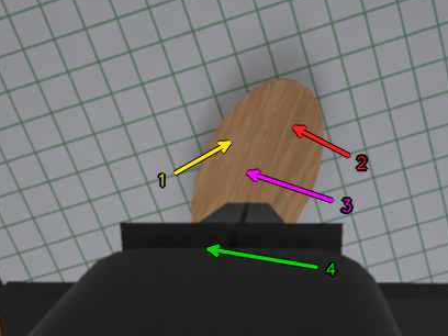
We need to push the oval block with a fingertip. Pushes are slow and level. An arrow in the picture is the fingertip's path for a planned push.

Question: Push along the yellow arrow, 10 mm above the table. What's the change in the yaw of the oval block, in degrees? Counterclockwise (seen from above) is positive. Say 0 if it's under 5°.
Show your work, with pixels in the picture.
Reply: The push goes from (175, 172) to (229, 142).
In the picture, it goes mostly right.
The center of mass is at (256, 175).
The push's line passes above the center of mass.
Pushing right, above the center of mass, turns it clockwise.
Answer: -19
